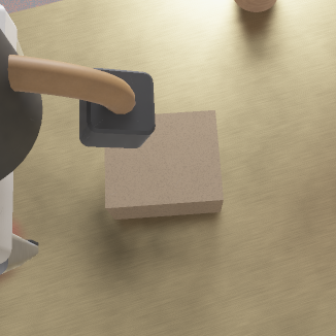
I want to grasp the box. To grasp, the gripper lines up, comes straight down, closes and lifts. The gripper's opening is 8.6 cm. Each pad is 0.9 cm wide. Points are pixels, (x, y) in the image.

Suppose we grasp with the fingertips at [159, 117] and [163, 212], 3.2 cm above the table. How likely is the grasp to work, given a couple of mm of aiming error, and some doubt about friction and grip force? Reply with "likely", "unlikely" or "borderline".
likely
